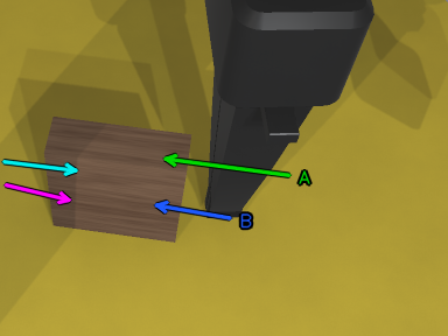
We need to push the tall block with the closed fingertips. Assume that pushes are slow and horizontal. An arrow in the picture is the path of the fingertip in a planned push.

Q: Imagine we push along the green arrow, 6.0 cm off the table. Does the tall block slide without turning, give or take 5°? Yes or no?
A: Yes
